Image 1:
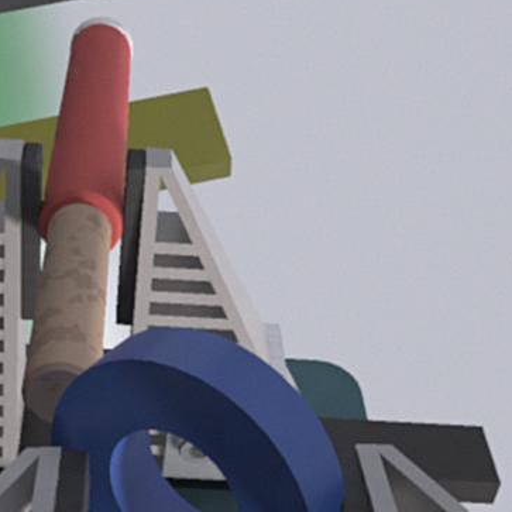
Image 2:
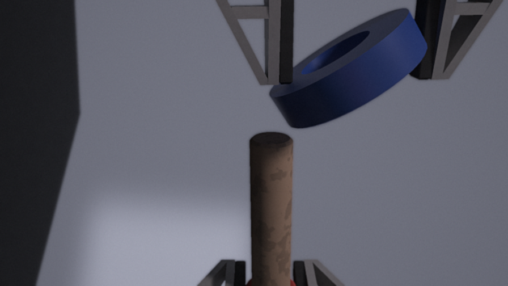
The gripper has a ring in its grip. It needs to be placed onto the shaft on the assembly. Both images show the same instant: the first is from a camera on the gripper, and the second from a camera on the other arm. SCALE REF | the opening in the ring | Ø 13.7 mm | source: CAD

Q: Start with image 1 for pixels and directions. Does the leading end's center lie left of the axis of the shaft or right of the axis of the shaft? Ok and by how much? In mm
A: 15.0 mm right

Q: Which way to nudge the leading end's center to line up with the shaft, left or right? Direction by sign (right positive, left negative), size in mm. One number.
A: -15.0

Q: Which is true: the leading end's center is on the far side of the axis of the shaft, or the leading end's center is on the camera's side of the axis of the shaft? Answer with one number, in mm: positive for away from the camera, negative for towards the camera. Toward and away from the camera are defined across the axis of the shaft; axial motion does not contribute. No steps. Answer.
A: -1.1

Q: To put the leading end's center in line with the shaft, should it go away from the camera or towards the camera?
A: Away

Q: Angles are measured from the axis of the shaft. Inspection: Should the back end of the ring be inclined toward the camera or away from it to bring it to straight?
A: The back end should be inclined 5° away from the camera.

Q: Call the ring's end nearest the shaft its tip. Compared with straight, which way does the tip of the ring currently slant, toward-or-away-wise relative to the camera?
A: Away from the camera

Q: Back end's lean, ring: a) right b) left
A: b

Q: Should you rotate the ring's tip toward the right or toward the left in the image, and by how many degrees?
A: Toward the left, 32°
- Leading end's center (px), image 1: (210, 457)
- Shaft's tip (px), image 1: (60, 397)
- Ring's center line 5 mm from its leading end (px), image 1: (183, 486)
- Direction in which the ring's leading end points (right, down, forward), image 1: [0.55, -0.31, 0.77]
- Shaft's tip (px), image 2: (271, 137)
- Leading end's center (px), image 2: (353, 84)
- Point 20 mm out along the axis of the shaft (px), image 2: (271, 25)
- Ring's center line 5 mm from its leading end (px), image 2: (339, 61)
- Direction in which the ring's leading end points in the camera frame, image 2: [0.55, 0.80, 0.25]
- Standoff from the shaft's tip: 9.3 mm
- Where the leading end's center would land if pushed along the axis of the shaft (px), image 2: (350, 133)
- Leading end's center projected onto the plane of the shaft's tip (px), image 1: (206, 392)
